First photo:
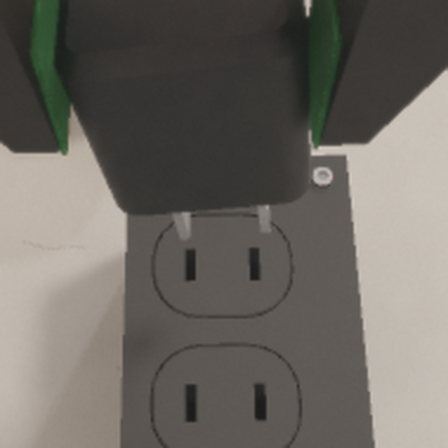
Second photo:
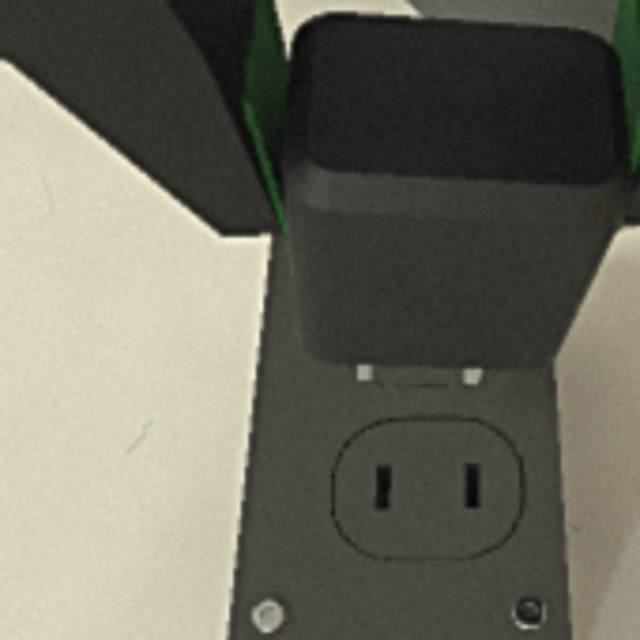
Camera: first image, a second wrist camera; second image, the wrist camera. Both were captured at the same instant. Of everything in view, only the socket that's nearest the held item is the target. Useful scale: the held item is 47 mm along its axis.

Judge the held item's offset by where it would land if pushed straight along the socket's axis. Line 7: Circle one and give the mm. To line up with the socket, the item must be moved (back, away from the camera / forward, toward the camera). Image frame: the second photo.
Forward, toward the camera, 3.9 mm

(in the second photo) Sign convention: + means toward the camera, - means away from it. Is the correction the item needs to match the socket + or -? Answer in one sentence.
The correction is +.

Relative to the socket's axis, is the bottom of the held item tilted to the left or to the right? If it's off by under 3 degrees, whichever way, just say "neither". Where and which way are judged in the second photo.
left

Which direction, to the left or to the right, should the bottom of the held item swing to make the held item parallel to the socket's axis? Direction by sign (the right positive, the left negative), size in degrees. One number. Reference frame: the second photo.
6.8

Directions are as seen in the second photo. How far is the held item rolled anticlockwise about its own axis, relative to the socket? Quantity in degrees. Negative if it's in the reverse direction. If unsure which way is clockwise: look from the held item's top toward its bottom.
0.5

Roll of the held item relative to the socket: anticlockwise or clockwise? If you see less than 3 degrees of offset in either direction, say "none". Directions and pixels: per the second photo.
none

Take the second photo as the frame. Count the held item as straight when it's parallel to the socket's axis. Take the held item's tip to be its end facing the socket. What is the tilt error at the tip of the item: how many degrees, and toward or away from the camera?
6.6° away from the camera

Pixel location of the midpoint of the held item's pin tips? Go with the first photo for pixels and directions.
(225, 219)

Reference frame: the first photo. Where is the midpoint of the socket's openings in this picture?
(222, 264)

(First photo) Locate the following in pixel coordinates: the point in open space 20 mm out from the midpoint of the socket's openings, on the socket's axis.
(224, 221)

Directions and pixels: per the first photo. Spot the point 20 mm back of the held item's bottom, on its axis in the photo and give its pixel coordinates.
(208, 144)

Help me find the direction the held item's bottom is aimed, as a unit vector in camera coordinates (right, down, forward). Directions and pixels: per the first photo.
[0.15, 0.46, 0.87]

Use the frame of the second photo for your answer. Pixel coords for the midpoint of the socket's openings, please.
(427, 486)

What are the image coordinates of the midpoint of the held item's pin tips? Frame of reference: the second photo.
(417, 358)

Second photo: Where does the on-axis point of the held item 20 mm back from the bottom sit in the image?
(432, 275)

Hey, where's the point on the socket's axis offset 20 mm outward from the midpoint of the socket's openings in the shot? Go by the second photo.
(419, 422)

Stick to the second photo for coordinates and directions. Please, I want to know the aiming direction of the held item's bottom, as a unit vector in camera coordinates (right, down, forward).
[-0.10, 0.40, 0.91]

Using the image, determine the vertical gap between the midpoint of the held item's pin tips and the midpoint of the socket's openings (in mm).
29.0

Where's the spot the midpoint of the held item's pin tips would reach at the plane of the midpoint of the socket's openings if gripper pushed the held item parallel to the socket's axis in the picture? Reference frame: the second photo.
(429, 460)

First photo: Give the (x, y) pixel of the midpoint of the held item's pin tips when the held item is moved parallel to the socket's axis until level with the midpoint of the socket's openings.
(221, 283)

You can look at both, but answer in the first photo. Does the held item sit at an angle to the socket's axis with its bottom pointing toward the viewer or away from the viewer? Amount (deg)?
5.3 degrees toward
